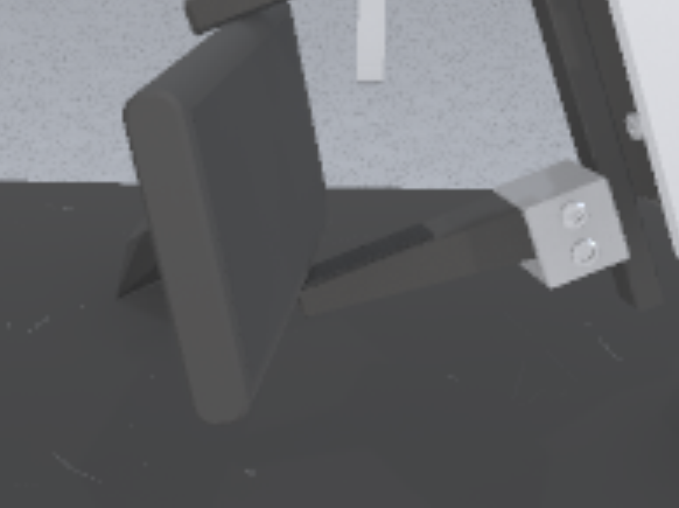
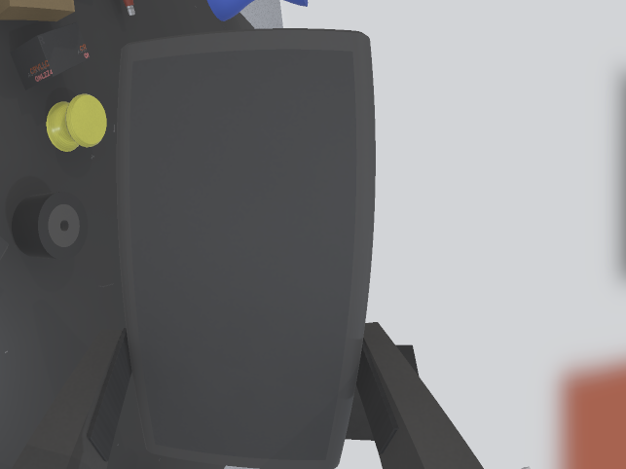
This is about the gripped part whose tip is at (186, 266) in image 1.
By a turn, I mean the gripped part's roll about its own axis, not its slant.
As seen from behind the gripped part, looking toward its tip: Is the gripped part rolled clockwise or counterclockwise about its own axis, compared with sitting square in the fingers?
counterclockwise
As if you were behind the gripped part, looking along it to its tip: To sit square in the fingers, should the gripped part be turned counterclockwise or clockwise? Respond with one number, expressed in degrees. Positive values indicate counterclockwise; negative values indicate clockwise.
-8
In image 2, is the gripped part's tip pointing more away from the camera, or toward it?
away
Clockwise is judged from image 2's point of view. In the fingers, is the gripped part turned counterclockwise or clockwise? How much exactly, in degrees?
8 deg counterclockwise
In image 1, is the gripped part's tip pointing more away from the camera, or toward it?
toward
